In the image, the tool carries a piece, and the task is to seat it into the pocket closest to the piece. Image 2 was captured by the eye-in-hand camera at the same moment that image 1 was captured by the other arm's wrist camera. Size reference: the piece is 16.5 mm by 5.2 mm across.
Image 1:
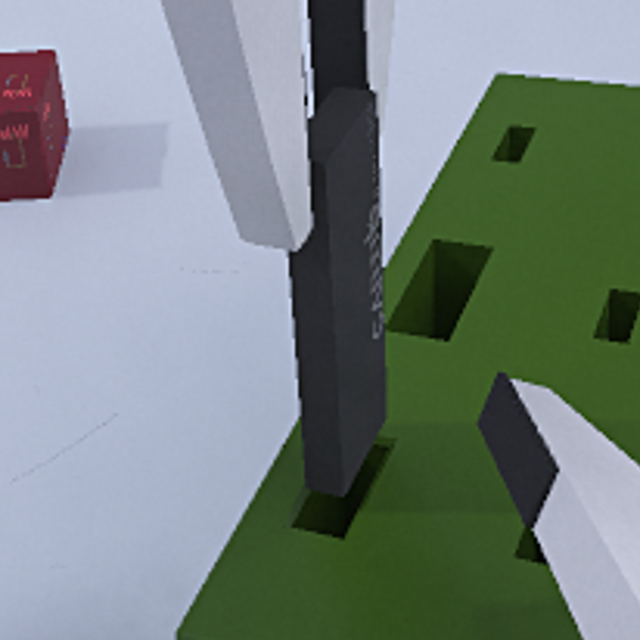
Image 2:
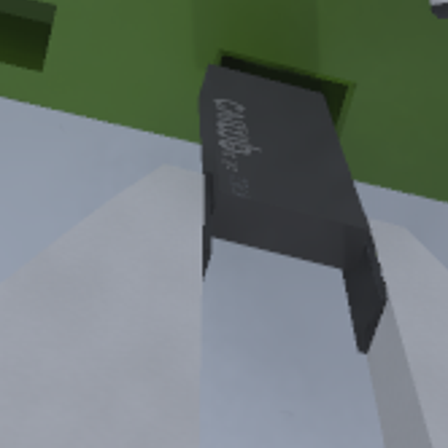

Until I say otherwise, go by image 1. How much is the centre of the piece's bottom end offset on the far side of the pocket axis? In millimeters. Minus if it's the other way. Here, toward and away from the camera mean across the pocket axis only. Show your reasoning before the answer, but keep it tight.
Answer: Image 1: tip at (347, 451), pocket at (341, 481)
Image 2: tip at (260, 95), pocket at (279, 95)
Let g be the gap along the axis, d the offset away from image 1's camera, and s the offset to the right in image 1
s ≈ 1.1 mm
In image 1 it looks 3.8 mm out along the axis: 0.74 g + 0.67 d = 3.8
In image 2 it looks -2.6 mm across the axis (right is positive): -1.0 d + 0.07 s = -2.6
Solving: g = 2.7 mm, d = 2.7 mm
Answer: 2.7
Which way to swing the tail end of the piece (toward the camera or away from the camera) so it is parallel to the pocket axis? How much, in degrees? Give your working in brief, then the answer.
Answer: If it were straight, the piece would be seen about 49° from end-on
It's seen about 48° from end-on
Its tail end leans 49 - 48 = 1° toward the camera, so its tip points away from the camera
Answer: Away, 1 deg
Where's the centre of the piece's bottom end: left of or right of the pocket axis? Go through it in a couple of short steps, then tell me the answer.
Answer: Tip at (347, 451), pocket at (341, 481)
Gap along the axis ≈ 2.7 mm
Pushed straight in, it lands at (348, 466)
Its miss has a component of 8.1 px right
Scale that way ≈ 7.69 px/mm
Offset = 8.1 / 7.69 = 1.1 mm
Answer: Right
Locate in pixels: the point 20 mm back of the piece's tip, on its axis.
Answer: (341, 330)
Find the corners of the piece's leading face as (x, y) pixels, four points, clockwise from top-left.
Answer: (351, 408), (387, 416), (344, 497), (305, 488)
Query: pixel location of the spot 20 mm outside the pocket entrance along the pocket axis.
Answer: (334, 359)
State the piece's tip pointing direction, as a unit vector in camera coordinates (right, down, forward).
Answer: [0.12, 0.81, 0.58]
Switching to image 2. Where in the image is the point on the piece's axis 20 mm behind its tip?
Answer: (270, 142)
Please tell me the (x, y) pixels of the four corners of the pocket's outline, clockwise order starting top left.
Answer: (222, 55), (349, 87), (335, 133), (209, 102)
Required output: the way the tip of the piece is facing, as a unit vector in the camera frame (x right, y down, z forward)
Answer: [-0.03, -0.36, 0.93]
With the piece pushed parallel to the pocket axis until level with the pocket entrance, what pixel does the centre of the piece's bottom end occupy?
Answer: (259, 90)
